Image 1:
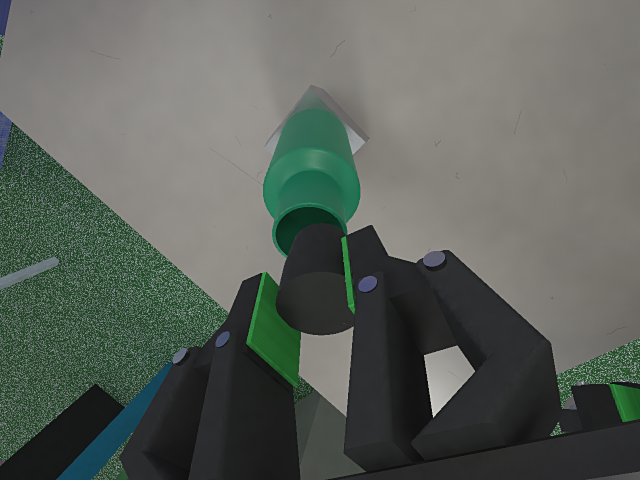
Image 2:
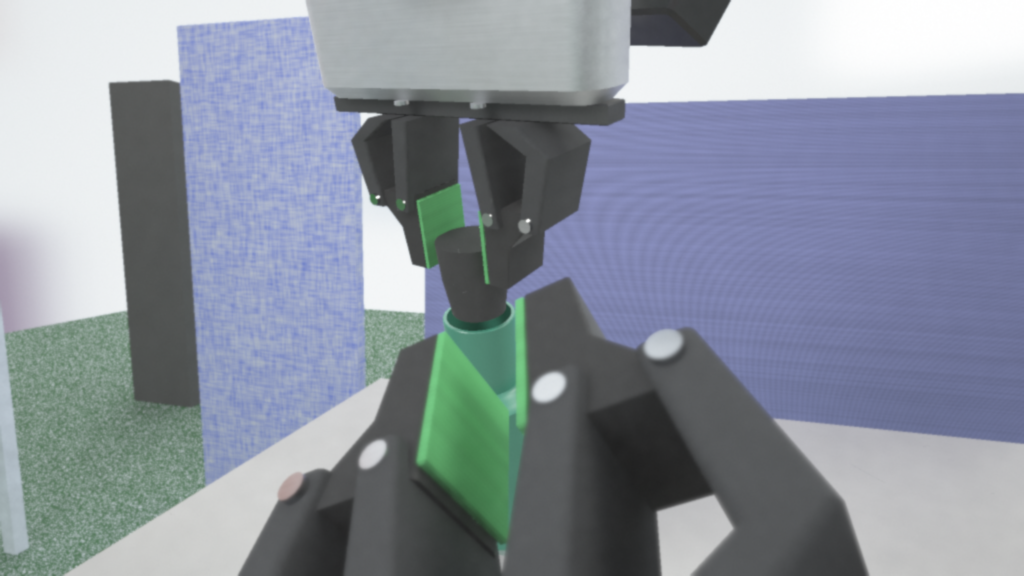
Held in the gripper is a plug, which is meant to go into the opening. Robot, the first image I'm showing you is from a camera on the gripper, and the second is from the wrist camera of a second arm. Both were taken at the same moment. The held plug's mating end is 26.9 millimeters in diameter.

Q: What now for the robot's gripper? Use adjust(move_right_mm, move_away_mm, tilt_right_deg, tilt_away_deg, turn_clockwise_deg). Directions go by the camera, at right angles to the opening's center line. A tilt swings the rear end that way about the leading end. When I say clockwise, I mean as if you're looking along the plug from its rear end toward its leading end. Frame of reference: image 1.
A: adjust(-4.7, -1.2, 0, 0, 0)
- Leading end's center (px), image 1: [321, 246]
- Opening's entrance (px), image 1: [309, 236]
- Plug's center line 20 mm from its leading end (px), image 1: [321, 281]
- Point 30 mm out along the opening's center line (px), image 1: [307, 289]
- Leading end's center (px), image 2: [479, 308]
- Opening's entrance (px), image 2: [479, 313]
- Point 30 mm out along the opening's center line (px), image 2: [471, 248]
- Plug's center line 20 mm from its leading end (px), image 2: [474, 264]
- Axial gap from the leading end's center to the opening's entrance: 5.1 mm
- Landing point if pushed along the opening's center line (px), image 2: [480, 319]
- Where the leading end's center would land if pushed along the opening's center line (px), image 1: [321, 239]
